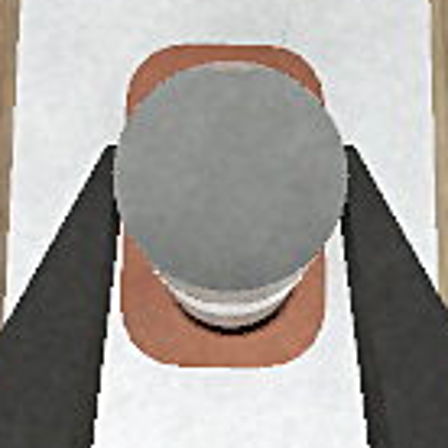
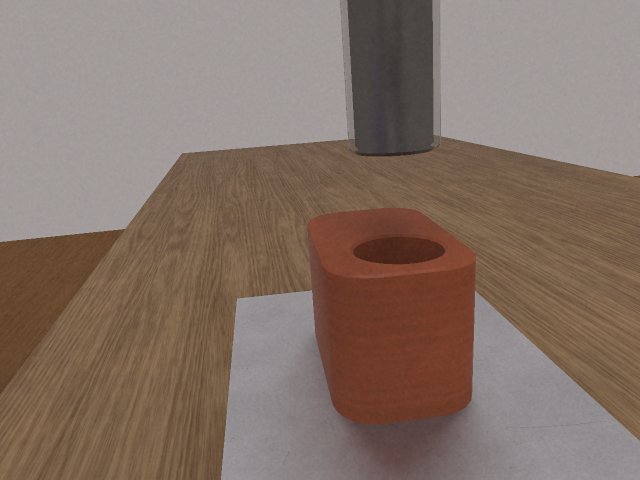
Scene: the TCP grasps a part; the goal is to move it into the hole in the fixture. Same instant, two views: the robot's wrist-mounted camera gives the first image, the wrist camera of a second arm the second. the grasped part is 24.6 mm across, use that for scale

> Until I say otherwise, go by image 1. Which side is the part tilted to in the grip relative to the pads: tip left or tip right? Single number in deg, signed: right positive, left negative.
0
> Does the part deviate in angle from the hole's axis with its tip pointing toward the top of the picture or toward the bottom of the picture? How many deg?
0 deg
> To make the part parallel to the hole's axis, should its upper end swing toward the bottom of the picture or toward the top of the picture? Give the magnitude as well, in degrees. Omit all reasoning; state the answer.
0 deg
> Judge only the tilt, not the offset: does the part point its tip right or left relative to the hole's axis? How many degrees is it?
1 deg right
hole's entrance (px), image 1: (232, 270)
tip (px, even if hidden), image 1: (230, 259)
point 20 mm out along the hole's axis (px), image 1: (233, 261)
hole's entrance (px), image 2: (398, 247)
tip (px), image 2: (394, 150)
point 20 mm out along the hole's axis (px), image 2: (396, 178)
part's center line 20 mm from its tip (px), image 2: (391, 72)
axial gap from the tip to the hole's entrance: 28 mm
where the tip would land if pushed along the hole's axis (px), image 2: (396, 248)
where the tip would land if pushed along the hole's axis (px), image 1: (228, 271)
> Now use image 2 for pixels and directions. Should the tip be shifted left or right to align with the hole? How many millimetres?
1 mm right
